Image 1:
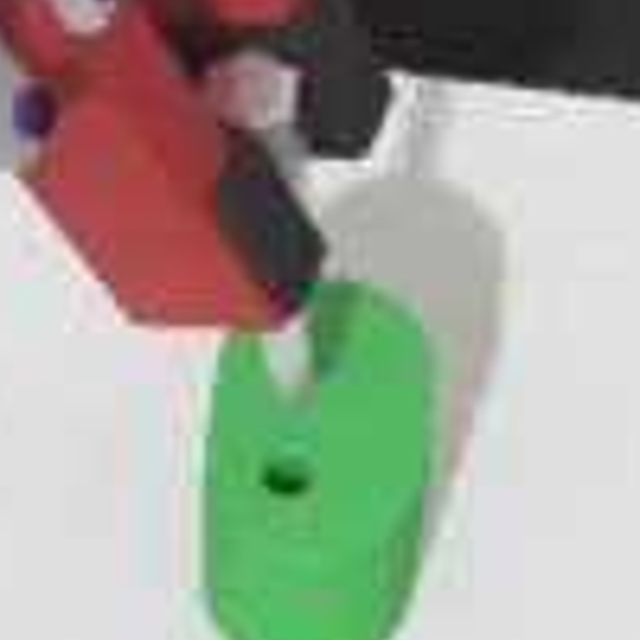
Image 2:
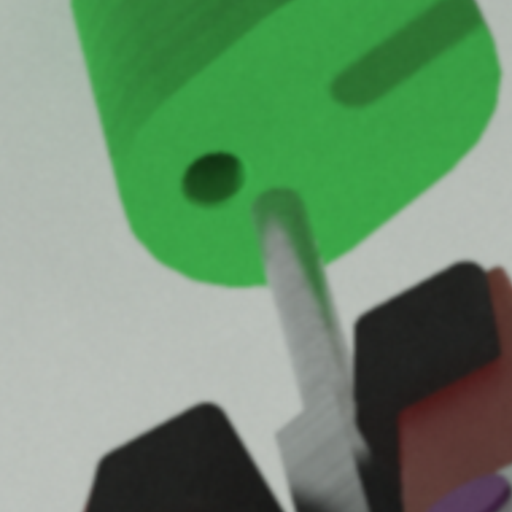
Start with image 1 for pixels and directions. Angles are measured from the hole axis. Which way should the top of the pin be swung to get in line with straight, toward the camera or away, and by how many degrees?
Toward the camera, 3°
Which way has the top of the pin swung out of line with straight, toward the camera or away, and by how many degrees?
Away from the camera, 3°
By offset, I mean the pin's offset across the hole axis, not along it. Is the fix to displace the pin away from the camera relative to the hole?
No
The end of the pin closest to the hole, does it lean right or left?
It leans right.
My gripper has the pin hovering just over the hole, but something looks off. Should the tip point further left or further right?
Further left.
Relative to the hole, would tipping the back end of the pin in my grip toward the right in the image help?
Yes
